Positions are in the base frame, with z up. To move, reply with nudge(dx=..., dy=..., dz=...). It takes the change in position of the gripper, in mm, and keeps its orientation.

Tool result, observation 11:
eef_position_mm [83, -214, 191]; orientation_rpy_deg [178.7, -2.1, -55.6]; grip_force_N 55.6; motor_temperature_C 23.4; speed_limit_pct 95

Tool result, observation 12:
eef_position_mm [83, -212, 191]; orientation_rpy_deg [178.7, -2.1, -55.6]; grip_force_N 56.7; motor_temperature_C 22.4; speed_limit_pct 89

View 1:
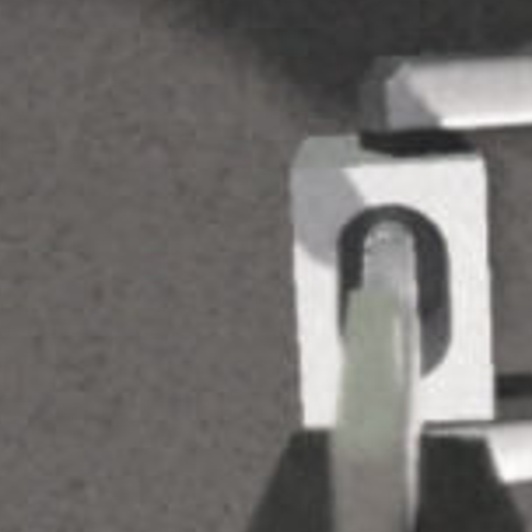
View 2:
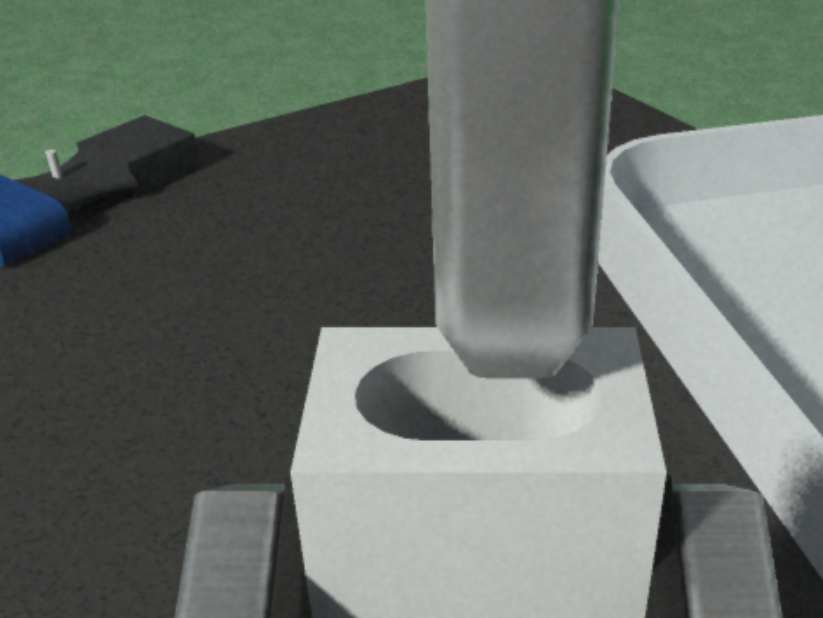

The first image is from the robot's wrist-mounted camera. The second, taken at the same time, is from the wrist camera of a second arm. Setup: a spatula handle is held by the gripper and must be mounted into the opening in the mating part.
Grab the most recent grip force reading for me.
56.7 N
